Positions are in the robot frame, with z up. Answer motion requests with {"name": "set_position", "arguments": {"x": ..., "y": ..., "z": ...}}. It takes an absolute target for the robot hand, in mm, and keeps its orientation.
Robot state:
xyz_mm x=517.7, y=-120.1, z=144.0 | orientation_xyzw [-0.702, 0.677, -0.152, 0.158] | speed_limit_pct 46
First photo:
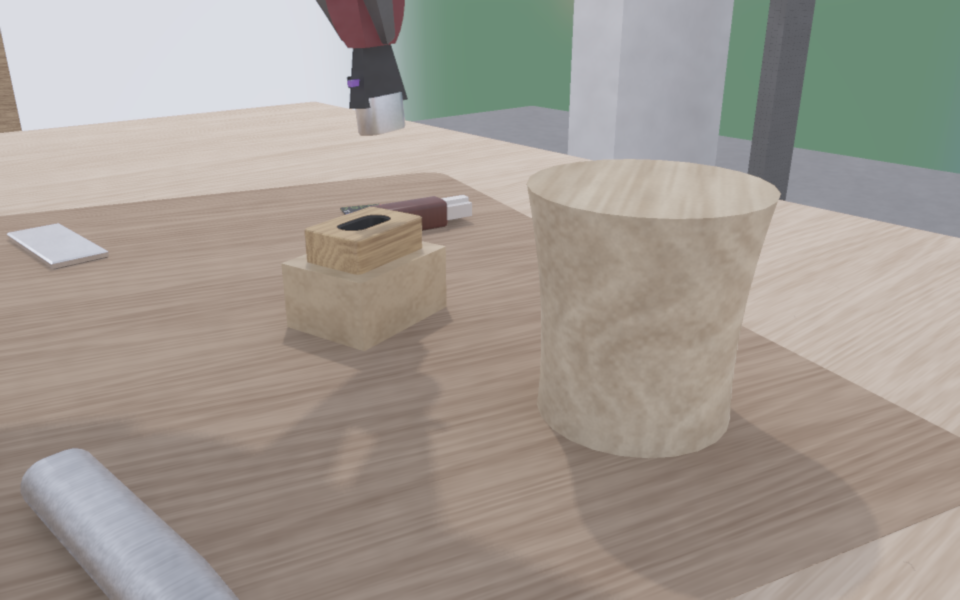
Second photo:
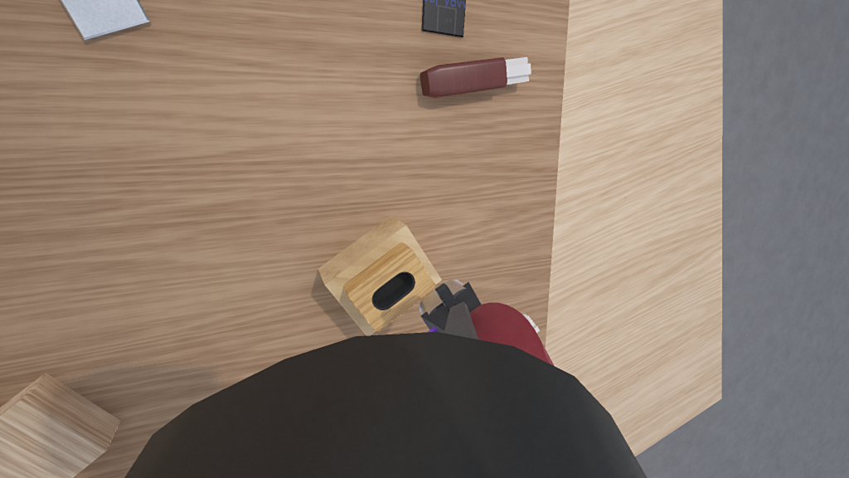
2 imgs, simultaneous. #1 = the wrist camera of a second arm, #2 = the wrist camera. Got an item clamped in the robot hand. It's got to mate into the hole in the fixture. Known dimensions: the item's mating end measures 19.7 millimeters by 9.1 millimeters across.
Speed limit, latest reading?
46%
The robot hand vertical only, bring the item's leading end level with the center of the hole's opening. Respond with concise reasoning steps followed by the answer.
Now at x=517.7, y=-120.1, z=144.0
Move by x=0.0, y=0.0, z=-29.3
x: 517.7 + 0.0 = 517.7
y: -120.1 + 0.0 = -120.1
z: 144.0 - 29.3 = 114.7
Answer: {"name": "set_position", "arguments": {"x": 517.7, "y": -120.1, "z": 114.7}}
